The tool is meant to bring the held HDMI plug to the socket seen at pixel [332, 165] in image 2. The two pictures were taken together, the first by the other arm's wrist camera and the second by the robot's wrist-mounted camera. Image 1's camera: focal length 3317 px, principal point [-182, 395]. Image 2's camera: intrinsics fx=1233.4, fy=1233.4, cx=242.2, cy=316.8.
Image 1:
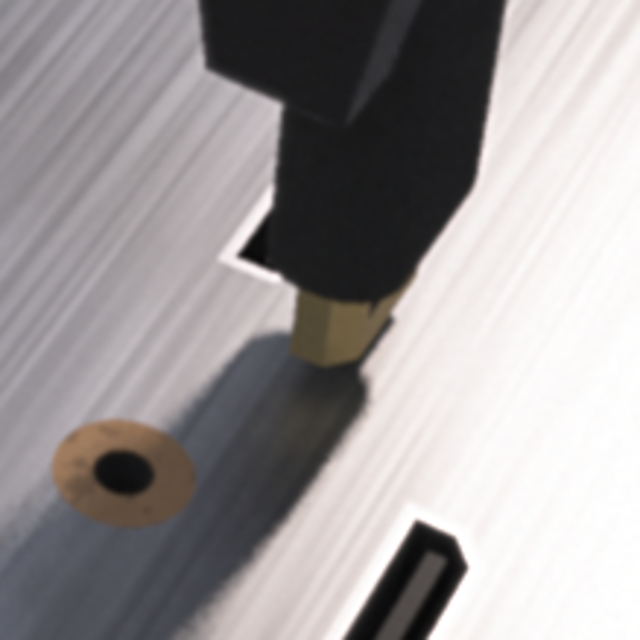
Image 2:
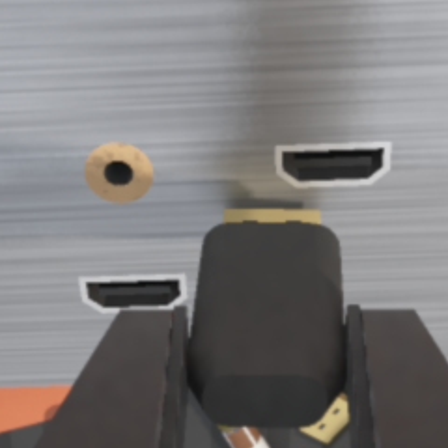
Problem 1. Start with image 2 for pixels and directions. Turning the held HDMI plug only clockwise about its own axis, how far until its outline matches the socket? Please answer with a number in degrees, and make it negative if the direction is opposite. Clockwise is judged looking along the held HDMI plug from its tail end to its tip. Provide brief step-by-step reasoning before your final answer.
Across its tip, its midline runs from [224, 221] to [319, 222]
Matched to the socket, that would run from [224, 223] to [320, 221]
So it's rolled about 2° clockwise
Answer: -2

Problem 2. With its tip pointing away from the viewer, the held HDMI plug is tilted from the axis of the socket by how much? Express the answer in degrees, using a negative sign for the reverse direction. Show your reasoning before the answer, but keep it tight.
If it were straight, the held HDMI plug would be seen about 32° from end-on
It's seen about 28° from end-on
Its tail end leans 32 - 28 = 4° toward the viewer, so its tip points away from the viewer
Answer: 4

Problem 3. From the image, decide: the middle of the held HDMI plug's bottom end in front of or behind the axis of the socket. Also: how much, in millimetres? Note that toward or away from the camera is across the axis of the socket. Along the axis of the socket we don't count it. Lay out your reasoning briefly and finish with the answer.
Image 2: tip at [272, 222], socket at [332, 165]
Image 1: tip at [360, 308], socket at [305, 213]
Let g be the gap along the axis, d the offset away from image 2's camera, and s the offset to the right in image 2
s ≈ -9.2 mm
In image 2 it looks 7.4 mm out along the axis: 0.5 g + 0.87 d + 0.04 s = 7.4
In image 1 it looks -5.9 mm out along the axis: 0.73 g - 0.17 d + 0.66 s = -5.9
Solving: g = 2.0 mm, d = 7.8 mm
Answer: 7.8 mm behind

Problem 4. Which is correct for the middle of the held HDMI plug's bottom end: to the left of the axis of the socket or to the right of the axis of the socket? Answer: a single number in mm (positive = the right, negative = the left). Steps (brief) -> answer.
Tip at [272, 222], socket at [332, 165]
Gap along the axis ≈ 2.1 mm
Pushed straight in, it lands at [272, 214]
Its miss has a component of 63.1 px to the left
Scale that way ≈ 6.85 px/mm
Offset = 63.1 / 6.85 = 9.2 mm
Answer: -9.2

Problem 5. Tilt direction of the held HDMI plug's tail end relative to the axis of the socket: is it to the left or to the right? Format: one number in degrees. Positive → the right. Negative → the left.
-1
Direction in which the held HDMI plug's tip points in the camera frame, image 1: [0.02, 0.69, 0.72]
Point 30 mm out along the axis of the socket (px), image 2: [343, 284]
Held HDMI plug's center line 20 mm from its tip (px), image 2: [269, 292]
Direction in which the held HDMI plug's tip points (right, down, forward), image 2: [0.04, -0.53, 0.84]
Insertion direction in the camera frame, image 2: [0.01, -0.60, 0.80]
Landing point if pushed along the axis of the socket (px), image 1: [355, 327]
